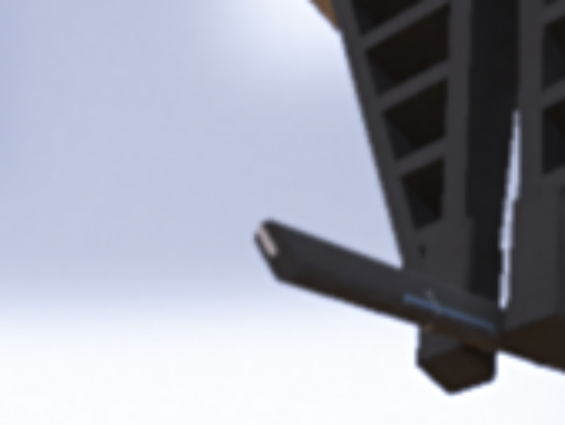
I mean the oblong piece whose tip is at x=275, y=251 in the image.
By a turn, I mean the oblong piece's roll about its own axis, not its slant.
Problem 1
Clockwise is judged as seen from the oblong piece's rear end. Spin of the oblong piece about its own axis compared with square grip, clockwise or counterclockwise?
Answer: Clockwise

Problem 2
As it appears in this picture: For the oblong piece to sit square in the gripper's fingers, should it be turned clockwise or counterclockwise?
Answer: Clockwise

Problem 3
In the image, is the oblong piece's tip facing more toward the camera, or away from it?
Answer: Toward
